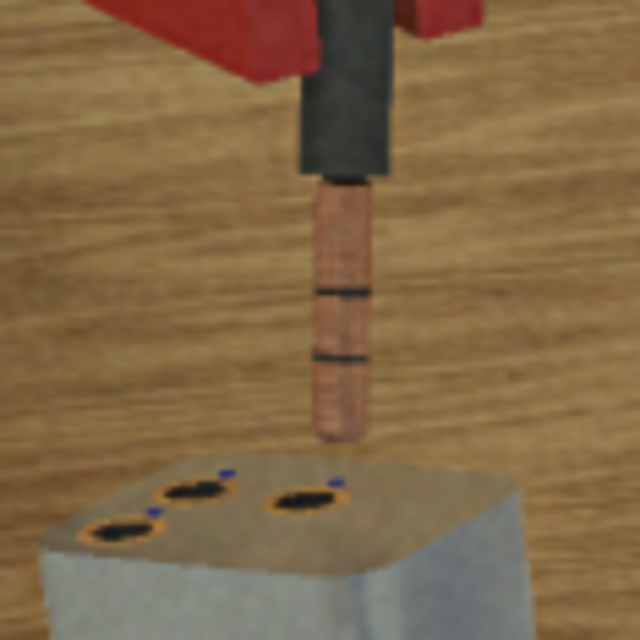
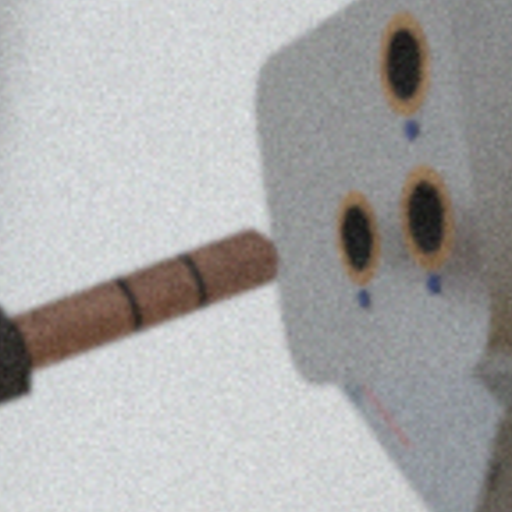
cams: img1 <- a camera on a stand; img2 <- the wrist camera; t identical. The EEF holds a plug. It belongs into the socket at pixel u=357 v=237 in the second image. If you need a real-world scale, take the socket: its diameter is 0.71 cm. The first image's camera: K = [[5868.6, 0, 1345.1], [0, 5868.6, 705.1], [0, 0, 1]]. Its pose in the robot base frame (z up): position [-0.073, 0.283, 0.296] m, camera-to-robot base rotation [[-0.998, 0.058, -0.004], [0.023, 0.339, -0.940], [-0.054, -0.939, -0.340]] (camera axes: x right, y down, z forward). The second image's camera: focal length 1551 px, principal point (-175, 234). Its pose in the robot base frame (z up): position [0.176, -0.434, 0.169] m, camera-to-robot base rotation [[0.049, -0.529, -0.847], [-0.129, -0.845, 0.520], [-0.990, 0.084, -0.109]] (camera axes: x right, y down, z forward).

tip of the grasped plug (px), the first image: (339, 441)
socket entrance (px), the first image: (305, 501)
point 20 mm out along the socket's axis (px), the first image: (285, 333)
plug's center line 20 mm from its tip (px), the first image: (343, 264)
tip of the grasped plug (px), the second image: (268, 252)
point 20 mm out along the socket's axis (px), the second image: (170, 254)
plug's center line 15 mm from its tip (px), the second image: (141, 299)
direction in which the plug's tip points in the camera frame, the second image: [0.93, -0.33, 0.15]
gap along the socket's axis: 8 mm
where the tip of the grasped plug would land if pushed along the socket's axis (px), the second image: (335, 246)
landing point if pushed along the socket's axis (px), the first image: (347, 504)

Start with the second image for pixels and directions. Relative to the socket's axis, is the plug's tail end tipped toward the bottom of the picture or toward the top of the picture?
down

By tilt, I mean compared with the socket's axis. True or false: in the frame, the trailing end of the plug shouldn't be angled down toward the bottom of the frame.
True

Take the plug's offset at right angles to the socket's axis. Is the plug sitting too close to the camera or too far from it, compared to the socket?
Too far

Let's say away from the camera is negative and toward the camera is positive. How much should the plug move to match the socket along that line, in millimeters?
+5 mm

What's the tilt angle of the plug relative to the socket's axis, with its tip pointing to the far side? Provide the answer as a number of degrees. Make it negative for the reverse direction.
2

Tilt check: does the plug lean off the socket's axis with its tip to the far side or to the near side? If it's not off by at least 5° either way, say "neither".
neither

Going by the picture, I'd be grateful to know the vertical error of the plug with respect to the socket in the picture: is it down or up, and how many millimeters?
Down, 1 mm

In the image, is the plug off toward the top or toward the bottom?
Bottom
